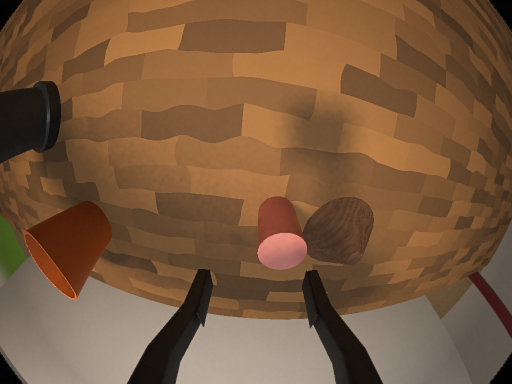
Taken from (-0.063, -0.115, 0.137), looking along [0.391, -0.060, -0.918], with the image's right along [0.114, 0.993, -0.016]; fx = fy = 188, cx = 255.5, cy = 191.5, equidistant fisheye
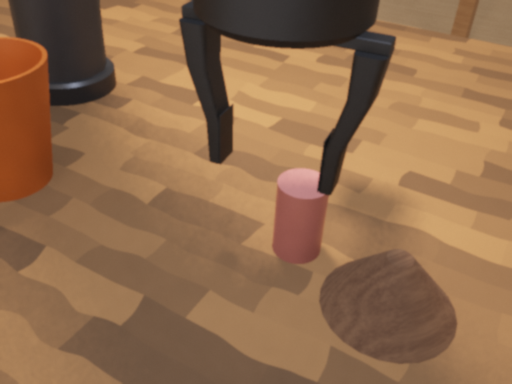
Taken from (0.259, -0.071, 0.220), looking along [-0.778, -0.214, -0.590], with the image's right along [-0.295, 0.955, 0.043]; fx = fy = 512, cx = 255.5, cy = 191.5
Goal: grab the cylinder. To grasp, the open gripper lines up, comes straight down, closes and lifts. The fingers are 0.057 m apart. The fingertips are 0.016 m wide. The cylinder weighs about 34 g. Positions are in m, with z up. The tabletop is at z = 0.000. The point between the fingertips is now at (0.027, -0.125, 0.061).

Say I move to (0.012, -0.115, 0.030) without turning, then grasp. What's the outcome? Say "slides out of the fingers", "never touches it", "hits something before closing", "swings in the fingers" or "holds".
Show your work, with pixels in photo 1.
Open fingertips: (229, 229) and (310, 230)
Their height above the table: 0.030 m
Way in: clear.
The fingers overlap it by 0.020 m from their tips.
Width at the pads: 0.030 m
Once gripped, the pads press on it head-on.
Weight: about 34 g
Center of mass: (279, 230), 0.003 m horizontally from the middle of where it's gripped
The pads can hold that.
Answer: holds
